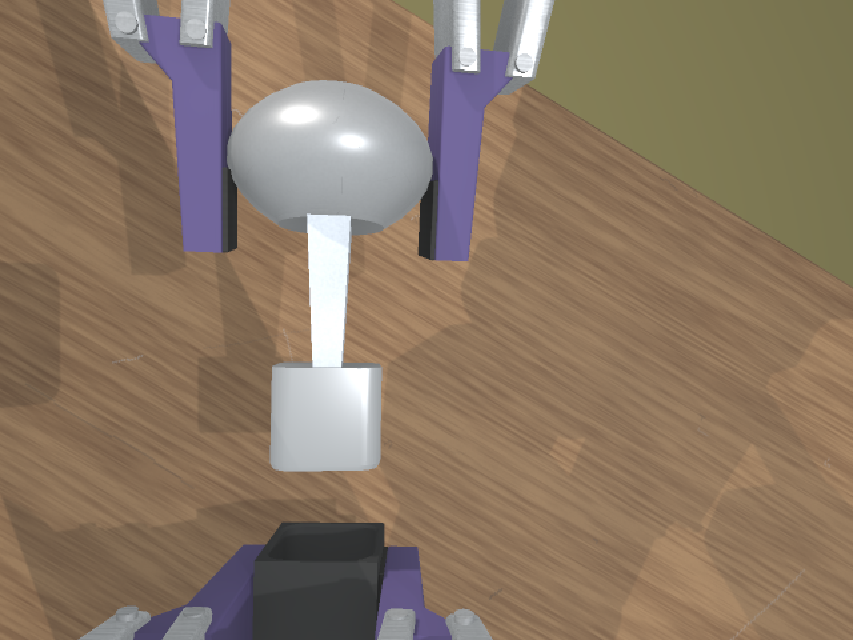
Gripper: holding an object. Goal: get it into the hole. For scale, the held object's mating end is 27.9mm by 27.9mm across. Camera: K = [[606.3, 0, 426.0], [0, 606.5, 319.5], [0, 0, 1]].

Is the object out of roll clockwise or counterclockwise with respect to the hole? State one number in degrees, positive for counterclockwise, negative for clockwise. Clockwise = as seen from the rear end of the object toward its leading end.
6
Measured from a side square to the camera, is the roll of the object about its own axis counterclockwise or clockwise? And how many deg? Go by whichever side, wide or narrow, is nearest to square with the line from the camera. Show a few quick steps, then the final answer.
Across its leading end, its midline runs from [276, 460] to [376, 459]
Square to the camera, that would run from [276, 460] to [376, 458]
So it's rolled about 2° clockwise
So: 2 deg clockwise
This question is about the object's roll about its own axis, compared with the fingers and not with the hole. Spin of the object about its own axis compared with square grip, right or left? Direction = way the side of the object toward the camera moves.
Left
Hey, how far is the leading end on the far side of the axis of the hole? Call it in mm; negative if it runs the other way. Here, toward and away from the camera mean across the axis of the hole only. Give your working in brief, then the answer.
Leading end at [327, 459], hole at [325, 540]
Gap along the axis ≈ 26.6 mm
Pushed straight in, it lands at [325, 558]
Its miss has a component of 18.5 px closer to the camera
Scale that way ≈ 1.28 px/mm
Offset = 18.5 / 1.28 = 14.5 mm
So: -14.5
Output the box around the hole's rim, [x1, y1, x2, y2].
[263, 524, 378, 559]
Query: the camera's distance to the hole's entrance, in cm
19.1 cm
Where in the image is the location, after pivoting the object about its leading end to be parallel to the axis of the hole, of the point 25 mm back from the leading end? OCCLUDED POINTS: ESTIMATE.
[328, 366]
